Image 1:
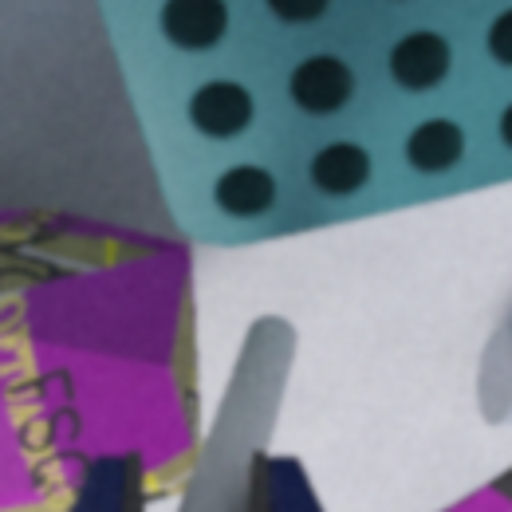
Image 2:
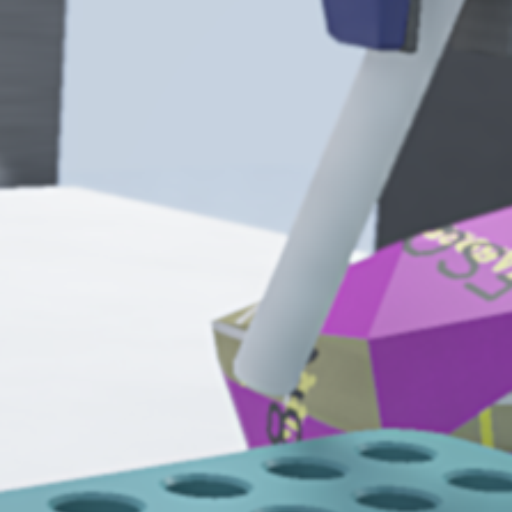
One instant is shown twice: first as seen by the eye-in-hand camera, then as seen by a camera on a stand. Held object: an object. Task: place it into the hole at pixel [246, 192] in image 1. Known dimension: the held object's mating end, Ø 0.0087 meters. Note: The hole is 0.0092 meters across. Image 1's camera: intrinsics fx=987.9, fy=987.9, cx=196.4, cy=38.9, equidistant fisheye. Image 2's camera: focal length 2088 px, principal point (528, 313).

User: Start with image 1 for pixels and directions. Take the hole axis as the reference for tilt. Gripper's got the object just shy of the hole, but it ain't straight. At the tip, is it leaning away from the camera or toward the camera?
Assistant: Away
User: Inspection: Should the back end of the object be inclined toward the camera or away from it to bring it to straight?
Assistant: The back end should be inclined 18° away from the camera.
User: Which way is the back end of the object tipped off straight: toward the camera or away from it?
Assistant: The back end is tipped toward the camera.
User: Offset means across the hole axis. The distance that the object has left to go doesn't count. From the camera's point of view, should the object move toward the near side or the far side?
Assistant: Toward the near side.
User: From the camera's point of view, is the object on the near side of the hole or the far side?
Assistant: The far side.
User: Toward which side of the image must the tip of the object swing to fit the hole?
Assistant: Left
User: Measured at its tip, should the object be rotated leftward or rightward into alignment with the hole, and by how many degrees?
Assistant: Leftward, 10°
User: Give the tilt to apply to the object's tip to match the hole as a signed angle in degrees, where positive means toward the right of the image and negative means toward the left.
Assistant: -10°
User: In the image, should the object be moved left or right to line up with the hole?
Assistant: Left
